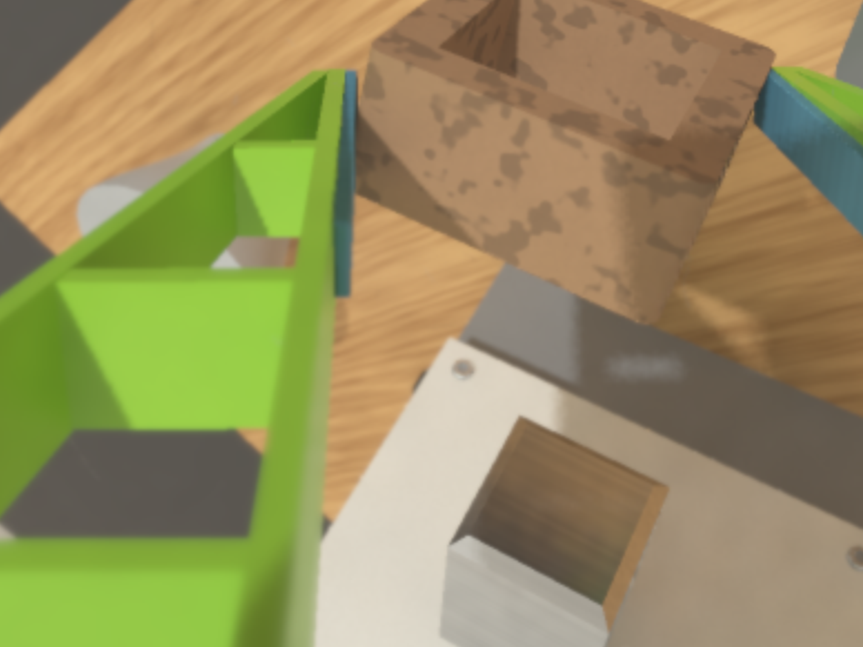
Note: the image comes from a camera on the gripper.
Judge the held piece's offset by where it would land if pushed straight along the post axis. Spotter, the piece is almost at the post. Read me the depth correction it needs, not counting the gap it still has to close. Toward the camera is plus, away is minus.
+11.4 mm
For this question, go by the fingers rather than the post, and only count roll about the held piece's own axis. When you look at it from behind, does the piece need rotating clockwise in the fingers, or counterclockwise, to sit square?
counterclockwise
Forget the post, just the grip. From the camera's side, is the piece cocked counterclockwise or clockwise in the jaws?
clockwise
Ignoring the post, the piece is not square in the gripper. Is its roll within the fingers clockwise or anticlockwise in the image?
Clockwise
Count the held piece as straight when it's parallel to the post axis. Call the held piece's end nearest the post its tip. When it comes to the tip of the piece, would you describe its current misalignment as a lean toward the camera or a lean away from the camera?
Toward
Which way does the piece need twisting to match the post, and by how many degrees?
Clockwise, 2°
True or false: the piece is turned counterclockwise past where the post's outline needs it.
True
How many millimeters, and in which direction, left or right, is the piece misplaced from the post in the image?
9.7 mm, left
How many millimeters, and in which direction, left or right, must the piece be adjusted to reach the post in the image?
9.7 mm, right
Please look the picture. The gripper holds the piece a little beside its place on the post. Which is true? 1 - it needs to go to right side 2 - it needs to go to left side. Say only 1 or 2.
1
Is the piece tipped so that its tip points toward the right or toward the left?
Its tip points toward the left.
